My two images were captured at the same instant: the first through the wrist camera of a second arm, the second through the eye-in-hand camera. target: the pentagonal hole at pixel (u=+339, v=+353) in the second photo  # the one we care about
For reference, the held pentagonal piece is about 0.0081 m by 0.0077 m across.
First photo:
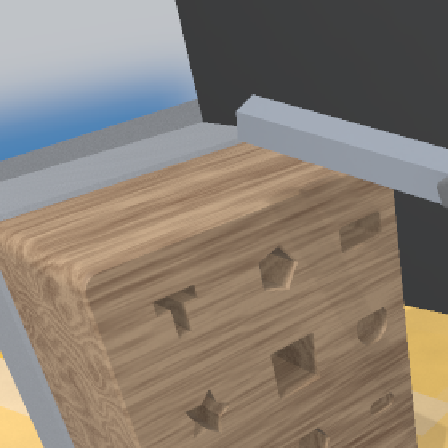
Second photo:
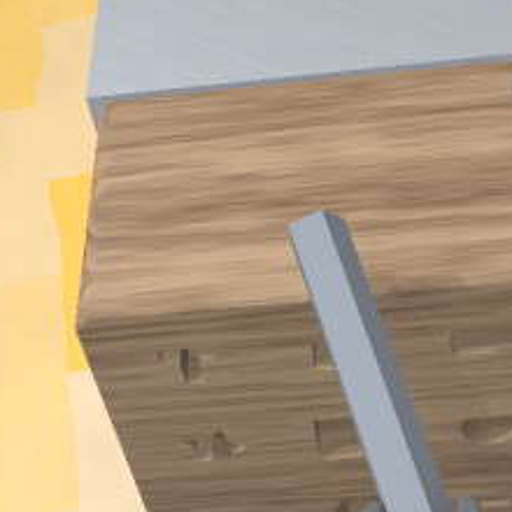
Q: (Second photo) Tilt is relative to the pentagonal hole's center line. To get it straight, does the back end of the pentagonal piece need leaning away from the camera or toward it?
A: Toward the camera
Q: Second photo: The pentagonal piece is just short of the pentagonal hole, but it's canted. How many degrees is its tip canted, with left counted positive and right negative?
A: +15°
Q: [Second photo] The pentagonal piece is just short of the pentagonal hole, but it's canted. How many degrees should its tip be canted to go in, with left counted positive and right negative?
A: -15°
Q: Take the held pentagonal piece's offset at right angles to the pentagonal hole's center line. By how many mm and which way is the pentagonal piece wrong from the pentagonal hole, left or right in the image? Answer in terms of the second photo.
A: 2.8 mm left
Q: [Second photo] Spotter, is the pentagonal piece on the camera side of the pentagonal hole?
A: Yes
